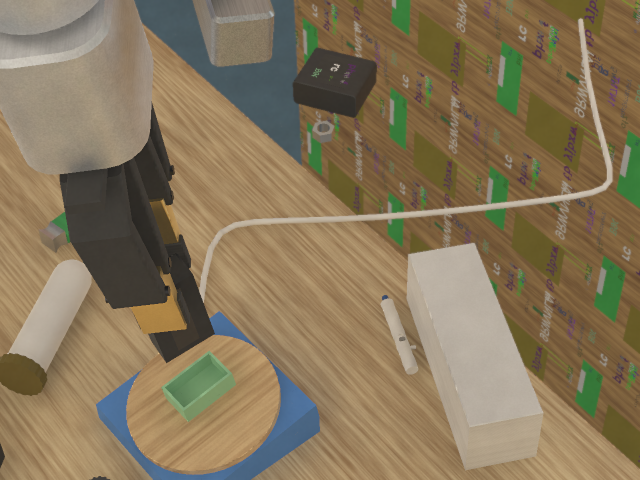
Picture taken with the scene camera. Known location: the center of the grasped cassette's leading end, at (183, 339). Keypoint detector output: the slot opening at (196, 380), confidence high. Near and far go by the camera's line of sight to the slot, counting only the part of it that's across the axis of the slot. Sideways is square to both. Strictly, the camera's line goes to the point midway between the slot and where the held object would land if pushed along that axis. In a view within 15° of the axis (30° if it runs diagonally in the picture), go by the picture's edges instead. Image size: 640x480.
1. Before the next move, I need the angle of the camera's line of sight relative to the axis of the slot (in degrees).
34
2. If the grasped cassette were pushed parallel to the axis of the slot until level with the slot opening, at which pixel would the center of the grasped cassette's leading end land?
(199, 376)
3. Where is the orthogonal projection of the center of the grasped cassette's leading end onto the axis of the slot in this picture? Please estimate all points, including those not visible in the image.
(181, 342)
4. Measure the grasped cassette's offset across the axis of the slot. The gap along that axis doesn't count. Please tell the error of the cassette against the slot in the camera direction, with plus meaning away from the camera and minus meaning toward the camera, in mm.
+1.4 mm
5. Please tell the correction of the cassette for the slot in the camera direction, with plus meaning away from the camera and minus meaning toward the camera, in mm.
-1.4 mm
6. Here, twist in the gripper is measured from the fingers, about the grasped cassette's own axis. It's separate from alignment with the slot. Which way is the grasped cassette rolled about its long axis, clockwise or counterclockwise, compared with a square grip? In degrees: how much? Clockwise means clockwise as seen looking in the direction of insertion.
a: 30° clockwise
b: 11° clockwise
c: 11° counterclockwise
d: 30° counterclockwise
d
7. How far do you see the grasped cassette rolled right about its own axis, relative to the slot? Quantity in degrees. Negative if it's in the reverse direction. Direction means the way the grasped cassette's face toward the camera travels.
-7
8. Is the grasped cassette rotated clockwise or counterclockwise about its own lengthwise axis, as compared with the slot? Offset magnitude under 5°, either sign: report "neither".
clockwise
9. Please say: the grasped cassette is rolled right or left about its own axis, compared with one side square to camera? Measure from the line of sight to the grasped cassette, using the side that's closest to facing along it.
right
